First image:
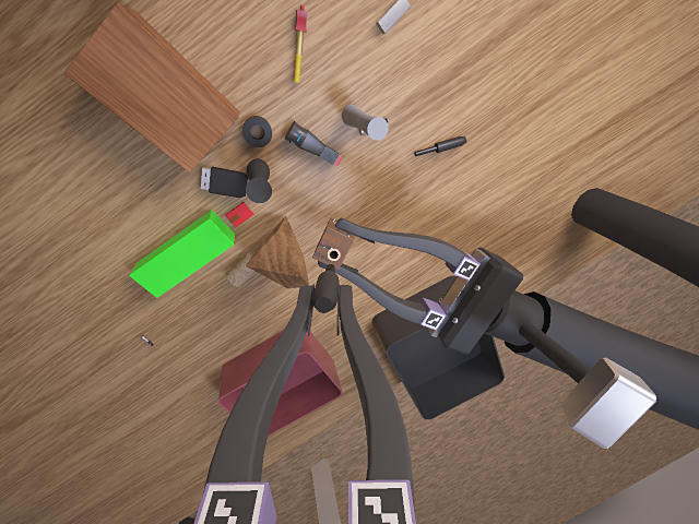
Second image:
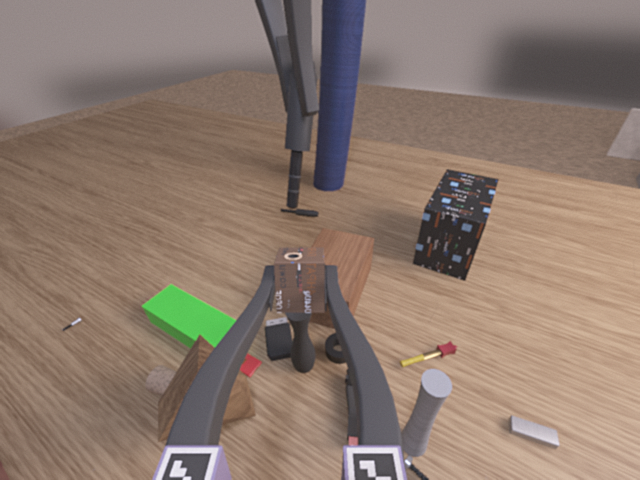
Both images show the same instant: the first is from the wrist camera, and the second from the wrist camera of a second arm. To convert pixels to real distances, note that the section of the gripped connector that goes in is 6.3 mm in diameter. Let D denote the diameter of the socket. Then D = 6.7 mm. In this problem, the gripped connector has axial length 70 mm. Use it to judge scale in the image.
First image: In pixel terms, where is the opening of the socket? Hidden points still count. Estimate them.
(333, 254)

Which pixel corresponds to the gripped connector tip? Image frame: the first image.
(330, 268)

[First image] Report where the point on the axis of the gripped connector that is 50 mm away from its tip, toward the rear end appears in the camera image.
(326, 291)

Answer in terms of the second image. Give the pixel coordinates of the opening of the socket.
(293, 256)

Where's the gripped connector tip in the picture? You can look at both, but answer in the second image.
(291, 207)

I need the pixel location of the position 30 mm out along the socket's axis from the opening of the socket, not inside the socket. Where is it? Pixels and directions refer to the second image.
(291, 204)

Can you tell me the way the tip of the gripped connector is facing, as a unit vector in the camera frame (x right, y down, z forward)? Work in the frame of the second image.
[-0.12, 0.94, 0.33]

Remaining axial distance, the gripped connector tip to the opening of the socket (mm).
28.0 mm

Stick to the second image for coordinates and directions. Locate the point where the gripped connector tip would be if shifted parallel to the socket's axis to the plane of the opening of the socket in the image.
(293, 256)

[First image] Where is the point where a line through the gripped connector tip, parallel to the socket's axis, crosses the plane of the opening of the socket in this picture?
(333, 254)
